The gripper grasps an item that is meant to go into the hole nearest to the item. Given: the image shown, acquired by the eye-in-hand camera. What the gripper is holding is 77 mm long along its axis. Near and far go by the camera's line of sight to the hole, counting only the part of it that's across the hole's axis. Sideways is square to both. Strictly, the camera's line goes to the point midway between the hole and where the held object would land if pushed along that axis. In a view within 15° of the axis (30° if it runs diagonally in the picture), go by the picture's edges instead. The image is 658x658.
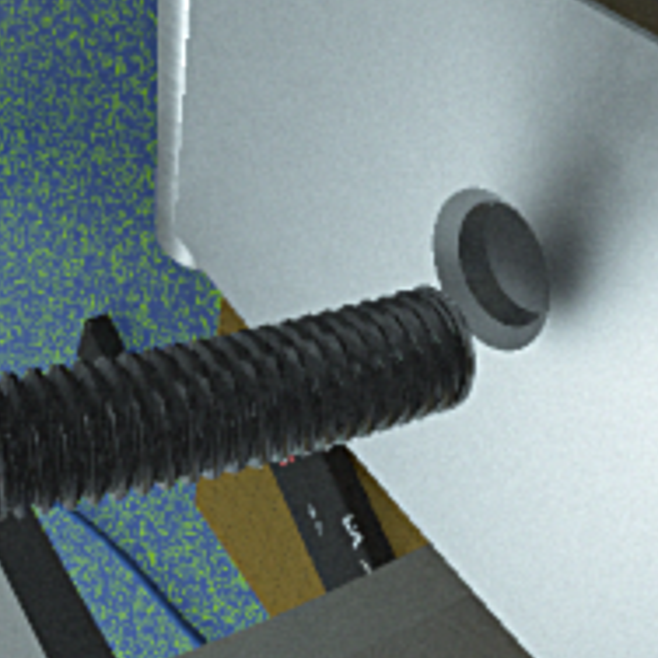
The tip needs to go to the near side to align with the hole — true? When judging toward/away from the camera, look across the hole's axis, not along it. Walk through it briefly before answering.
Tip at [439, 347], hole at [488, 270]
Gap along the axis ≈ 9.9 mm
Pushed straight in, it lands at [520, 309]
Its miss has a component of 14.6 px to the near side
Scale that way ≈ 6.56 px/mm
Offset = 14.6 / 6.56 = 2.2 mm
=> no
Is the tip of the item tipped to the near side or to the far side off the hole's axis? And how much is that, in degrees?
2° to the near side
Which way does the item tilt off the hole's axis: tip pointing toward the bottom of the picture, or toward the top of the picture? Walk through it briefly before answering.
Tip at [439, 347]
30 mm back along its center line: [111, 427]
If it were straight, that would be at [125, 467]
The difference has a component of 42.3 px toward the top of the picture
At about 12.55 px/mm, that's 42.3 / 12.55 = 3.4 mm
Its rear end leans asin(3.4 / 30) = 7° that way, so its tip points toward the bottom of the picture
=> down
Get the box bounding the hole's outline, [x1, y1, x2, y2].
[444, 206, 535, 333]
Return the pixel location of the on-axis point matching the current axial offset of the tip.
[407, 305]
